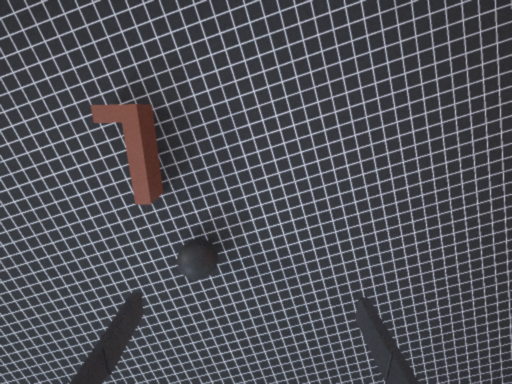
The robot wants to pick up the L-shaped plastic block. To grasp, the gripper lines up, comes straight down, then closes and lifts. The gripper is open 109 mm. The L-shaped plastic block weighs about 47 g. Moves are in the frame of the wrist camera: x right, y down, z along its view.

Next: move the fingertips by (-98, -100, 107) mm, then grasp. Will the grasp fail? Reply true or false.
false
